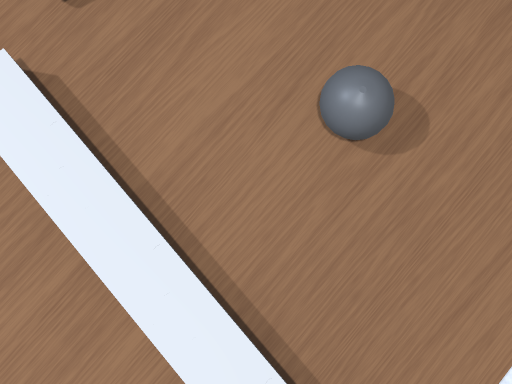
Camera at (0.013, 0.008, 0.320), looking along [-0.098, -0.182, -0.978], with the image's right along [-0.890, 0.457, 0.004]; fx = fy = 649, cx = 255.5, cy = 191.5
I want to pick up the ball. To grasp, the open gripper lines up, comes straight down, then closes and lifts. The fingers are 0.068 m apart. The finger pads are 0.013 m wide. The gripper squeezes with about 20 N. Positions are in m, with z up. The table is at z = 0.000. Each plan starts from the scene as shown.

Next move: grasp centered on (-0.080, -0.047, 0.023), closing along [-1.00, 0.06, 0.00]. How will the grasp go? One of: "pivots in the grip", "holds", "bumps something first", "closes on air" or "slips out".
slips out

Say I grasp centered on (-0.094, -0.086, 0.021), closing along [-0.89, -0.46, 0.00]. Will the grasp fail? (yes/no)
yes

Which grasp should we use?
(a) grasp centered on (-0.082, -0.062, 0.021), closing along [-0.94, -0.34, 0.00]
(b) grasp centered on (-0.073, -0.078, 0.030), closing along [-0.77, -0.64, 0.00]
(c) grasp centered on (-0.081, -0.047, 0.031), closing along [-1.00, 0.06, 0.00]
(a)
